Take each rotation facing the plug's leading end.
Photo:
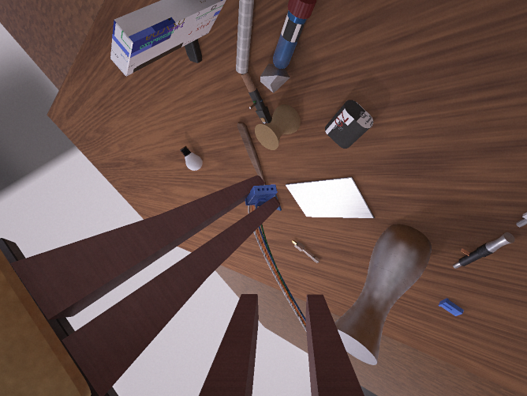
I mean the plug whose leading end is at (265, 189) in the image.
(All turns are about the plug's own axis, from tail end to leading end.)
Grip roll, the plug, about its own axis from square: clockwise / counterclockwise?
clockwise
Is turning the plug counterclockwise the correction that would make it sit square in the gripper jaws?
yes
